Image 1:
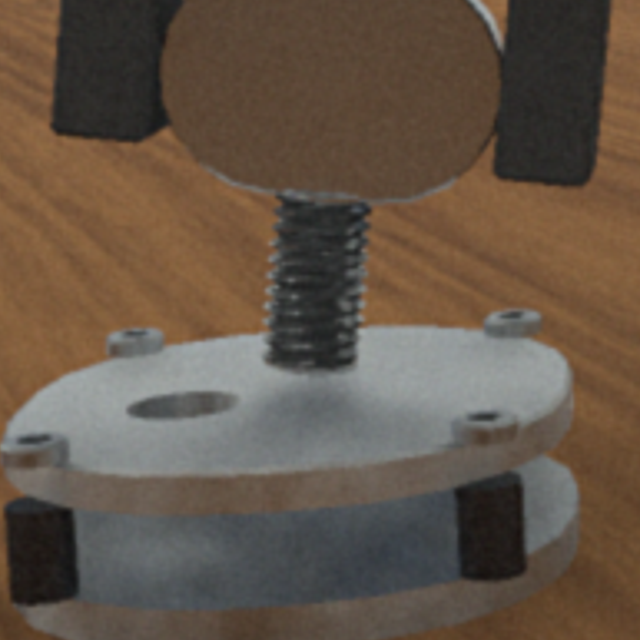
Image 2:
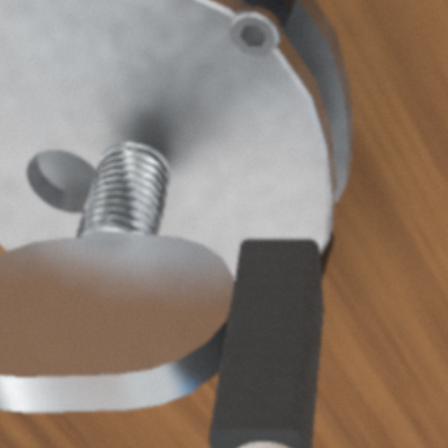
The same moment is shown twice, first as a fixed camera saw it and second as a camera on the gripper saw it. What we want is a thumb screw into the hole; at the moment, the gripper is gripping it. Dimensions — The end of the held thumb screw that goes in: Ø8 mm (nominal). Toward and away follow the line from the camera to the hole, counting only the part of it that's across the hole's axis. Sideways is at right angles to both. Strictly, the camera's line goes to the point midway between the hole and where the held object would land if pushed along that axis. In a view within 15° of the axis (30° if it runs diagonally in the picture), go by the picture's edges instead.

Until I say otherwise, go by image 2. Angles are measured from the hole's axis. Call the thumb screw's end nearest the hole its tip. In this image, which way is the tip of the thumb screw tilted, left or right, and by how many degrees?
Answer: Left, 7.1 degrees

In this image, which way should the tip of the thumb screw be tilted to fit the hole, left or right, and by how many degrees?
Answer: Right, 7.1 degrees

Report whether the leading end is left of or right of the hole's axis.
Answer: Right

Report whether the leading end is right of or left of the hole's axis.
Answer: Right

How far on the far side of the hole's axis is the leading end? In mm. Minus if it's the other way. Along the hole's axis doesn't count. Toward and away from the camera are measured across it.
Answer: -8

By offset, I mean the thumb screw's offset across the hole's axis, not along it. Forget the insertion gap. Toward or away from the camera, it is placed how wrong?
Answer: Too much toward the camera
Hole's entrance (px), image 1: [183, 405]
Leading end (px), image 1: [310, 364]
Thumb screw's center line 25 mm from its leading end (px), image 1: [336, 55]
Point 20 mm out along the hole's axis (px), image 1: [167, 152]
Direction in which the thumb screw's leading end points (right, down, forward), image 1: [-0.10, 0.99, 0.08]
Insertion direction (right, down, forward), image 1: [0.04, 1.00, 0.08]
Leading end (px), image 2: [135, 170]
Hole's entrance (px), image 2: [65, 182]
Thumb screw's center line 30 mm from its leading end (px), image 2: [80, 371]
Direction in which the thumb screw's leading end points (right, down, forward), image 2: [0.00, -0.67, 0.74]
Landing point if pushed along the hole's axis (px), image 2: [141, 159]
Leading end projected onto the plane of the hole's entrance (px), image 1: [311, 387]

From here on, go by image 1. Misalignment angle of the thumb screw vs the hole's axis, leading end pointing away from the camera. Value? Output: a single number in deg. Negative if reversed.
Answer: 1.9

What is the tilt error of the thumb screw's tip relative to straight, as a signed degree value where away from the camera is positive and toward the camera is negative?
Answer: +1.9°
